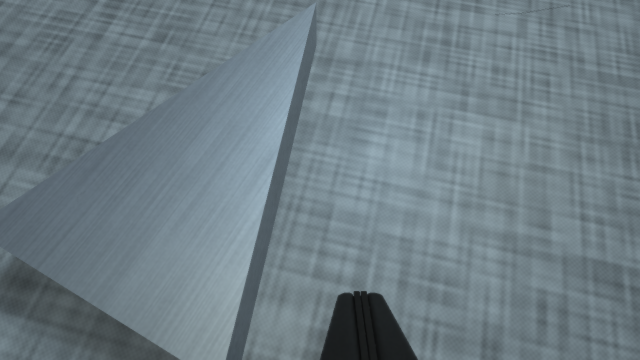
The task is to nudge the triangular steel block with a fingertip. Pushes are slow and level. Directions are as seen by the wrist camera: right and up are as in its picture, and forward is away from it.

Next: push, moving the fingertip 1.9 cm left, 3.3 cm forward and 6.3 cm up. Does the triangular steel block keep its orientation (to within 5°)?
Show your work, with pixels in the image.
The push goes from (359, 302) to (289, 75).
In the image, it goes mostly up.
The center of mass is at (193, 188). Projected to the push's height, it's at (196, 194).
The push's line passes right of the center of mass.
Pushing up, right of the center of mass, turns it counterclockwise.
Answer: No
